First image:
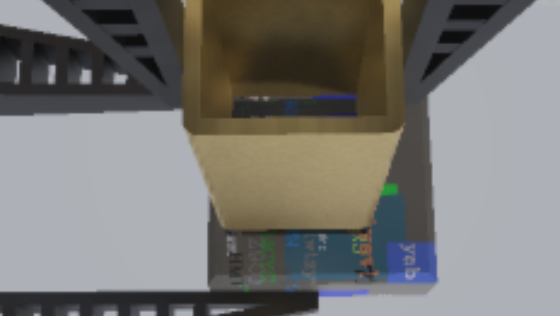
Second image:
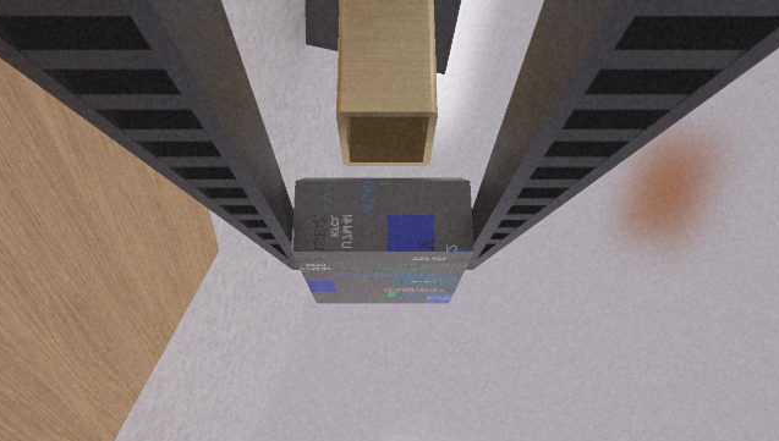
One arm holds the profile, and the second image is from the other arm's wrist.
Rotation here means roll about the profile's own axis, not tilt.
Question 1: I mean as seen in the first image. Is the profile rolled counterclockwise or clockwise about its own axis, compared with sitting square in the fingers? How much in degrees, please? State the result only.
0°
